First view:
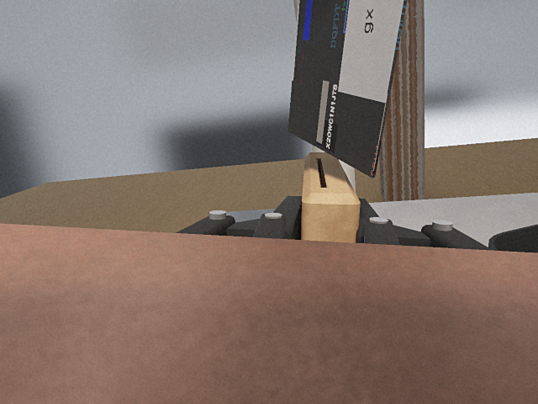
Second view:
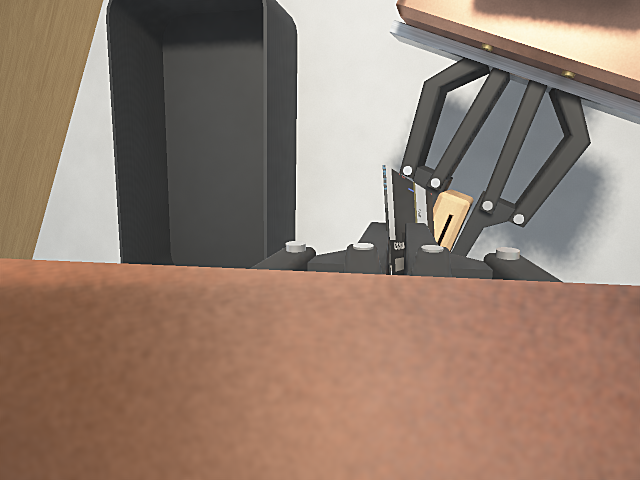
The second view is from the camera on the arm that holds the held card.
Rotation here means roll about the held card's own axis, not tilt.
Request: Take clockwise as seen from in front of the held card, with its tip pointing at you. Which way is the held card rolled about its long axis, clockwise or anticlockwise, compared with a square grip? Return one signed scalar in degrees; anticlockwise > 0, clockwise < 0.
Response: -5
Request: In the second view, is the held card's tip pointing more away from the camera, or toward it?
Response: Away
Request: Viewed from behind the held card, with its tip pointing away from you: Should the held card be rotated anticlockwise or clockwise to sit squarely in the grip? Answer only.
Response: Clockwise
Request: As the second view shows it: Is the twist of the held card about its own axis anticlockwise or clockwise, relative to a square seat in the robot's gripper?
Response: Anticlockwise
